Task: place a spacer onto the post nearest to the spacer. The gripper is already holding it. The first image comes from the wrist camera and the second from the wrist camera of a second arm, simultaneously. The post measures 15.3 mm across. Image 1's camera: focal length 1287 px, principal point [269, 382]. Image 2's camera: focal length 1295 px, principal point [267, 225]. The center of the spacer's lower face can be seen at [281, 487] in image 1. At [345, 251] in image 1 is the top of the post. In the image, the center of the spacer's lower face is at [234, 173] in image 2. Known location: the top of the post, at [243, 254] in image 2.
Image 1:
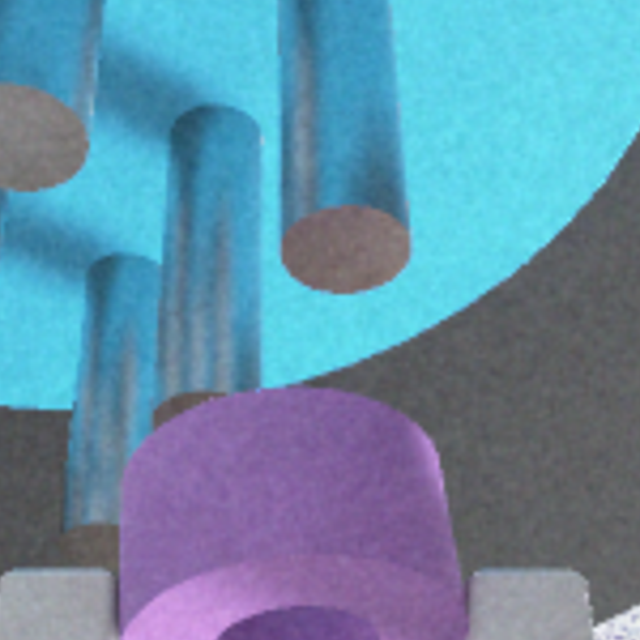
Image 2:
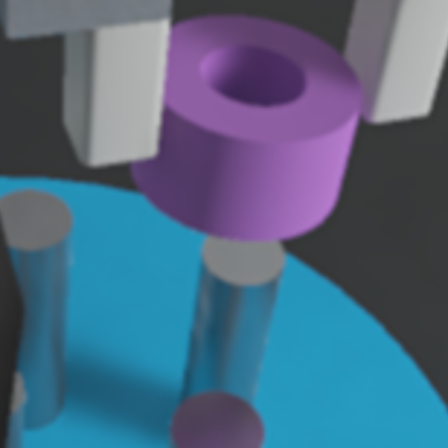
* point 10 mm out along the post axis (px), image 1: [349, 319]
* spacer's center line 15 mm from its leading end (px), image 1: [291, 610]
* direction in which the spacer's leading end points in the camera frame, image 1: [-0.07, -0.76, 0.64]
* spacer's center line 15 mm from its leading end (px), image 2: [249, 98]
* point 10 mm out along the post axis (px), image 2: [250, 215]
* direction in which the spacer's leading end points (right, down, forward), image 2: [-0.17, 0.75, 0.63]
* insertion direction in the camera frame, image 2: [-0.14, 0.69, 0.71]
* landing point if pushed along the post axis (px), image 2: [215, 286]
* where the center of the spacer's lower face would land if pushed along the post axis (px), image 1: [279, 286]

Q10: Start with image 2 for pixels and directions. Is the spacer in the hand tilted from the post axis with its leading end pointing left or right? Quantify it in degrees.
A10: left, 1°

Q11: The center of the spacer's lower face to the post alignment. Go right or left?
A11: right

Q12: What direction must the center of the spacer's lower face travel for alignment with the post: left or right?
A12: right

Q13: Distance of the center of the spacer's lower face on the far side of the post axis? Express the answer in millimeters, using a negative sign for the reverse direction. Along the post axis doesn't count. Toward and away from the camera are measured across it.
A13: -9

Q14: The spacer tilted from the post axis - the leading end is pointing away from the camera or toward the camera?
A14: toward

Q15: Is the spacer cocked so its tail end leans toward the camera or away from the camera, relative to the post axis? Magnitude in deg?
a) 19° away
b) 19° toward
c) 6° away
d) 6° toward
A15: c
